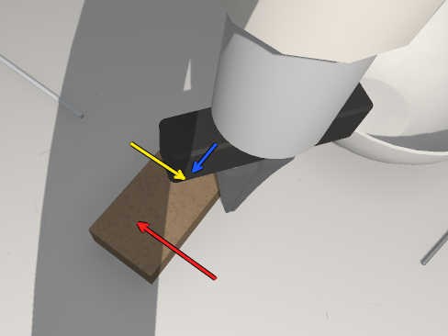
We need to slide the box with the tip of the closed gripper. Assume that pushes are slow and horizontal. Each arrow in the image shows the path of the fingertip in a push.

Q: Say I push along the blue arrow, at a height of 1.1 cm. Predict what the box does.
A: It slides along with almost no turn.
